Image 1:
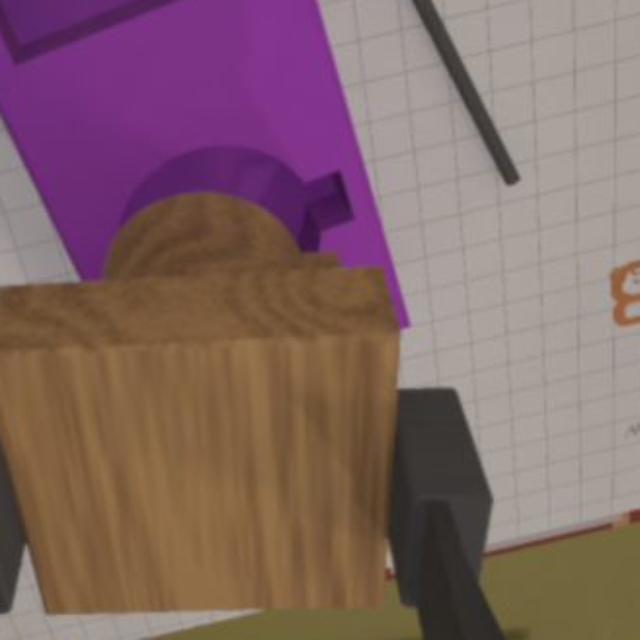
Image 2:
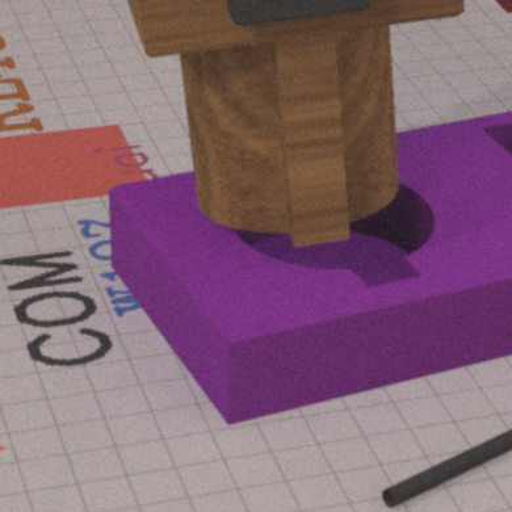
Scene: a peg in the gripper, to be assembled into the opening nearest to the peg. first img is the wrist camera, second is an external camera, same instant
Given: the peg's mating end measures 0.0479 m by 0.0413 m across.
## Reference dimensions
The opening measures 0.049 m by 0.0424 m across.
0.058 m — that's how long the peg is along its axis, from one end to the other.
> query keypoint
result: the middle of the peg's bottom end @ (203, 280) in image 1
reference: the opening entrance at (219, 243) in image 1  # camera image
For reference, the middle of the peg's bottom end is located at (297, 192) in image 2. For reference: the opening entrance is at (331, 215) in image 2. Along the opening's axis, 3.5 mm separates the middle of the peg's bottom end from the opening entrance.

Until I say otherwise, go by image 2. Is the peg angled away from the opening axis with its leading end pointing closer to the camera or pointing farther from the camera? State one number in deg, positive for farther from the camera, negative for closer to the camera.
-6

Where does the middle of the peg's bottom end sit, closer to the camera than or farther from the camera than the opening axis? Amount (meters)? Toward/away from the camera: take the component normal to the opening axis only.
0.0028 m farther

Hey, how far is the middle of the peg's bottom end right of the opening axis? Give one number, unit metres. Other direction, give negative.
-0.0071

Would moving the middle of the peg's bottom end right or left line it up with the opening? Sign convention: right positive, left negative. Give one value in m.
0.0071

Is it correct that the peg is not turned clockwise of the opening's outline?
No

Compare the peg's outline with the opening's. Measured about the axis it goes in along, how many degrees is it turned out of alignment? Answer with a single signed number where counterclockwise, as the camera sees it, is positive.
-15 degrees

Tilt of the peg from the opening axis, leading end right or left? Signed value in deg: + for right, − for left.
7
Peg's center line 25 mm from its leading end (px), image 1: (202, 357)
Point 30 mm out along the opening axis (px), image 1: (242, 316)
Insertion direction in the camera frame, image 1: [-0.09, -0.46, 0.88]
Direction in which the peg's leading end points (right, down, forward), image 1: [0.03, -0.56, 0.83]
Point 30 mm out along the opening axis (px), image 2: (338, 79)
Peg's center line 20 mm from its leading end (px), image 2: (289, 97)
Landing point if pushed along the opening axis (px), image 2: (297, 207)
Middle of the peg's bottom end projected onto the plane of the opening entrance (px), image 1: (201, 272)
